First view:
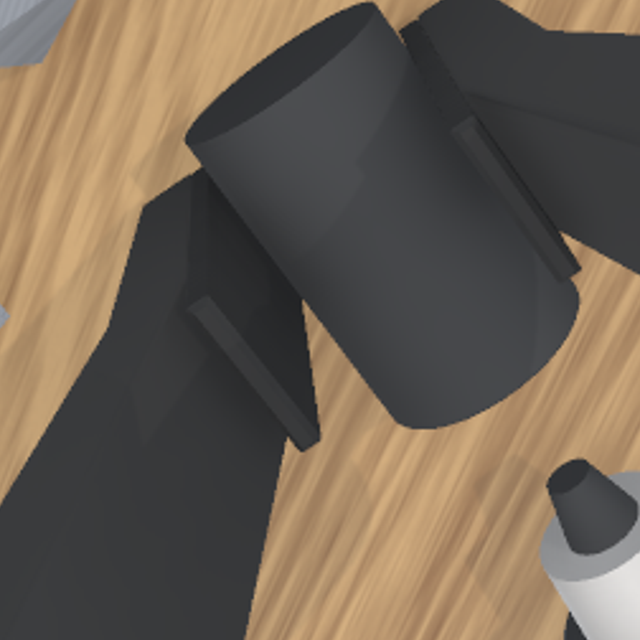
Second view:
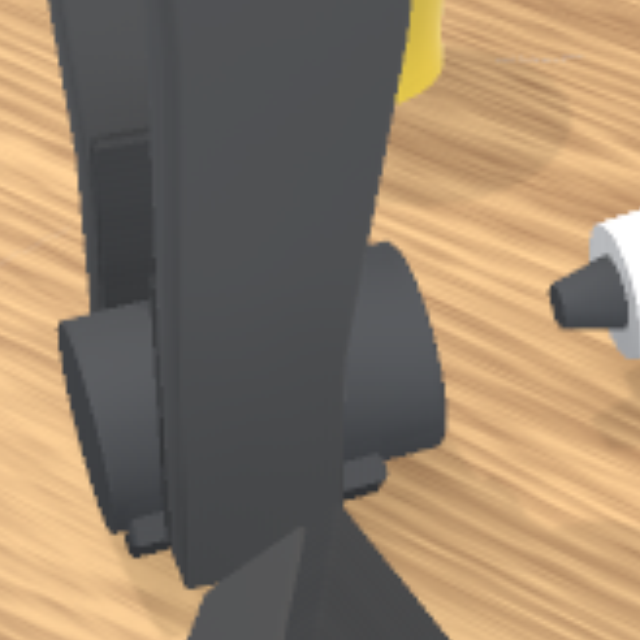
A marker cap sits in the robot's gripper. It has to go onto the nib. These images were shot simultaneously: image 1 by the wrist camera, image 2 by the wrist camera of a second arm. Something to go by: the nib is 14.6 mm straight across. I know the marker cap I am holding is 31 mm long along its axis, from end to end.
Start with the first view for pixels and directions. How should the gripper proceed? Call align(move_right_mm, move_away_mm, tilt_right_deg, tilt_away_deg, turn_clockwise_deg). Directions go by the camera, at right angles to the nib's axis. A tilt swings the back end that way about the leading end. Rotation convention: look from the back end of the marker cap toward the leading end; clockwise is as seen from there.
align(-0.5, -0.2, 0, 0, 0)
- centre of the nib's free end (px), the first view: x=567, y=476
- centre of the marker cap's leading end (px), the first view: x=484, y=351
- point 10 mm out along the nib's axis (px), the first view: x=505, y=390
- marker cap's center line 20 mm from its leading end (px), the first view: x=352, y=171
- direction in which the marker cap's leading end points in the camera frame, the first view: [0.58, 0.80, 0.17]
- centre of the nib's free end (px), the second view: x=557, y=306
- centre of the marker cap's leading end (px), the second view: x=413, y=343
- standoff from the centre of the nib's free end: 13.9 mm
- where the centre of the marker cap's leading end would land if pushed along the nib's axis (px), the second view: x=555, y=306
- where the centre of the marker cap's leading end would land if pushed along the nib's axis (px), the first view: x=571, y=471
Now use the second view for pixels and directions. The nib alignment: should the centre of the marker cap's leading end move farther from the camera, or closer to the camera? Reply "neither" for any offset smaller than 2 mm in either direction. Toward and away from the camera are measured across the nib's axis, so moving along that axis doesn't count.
neither
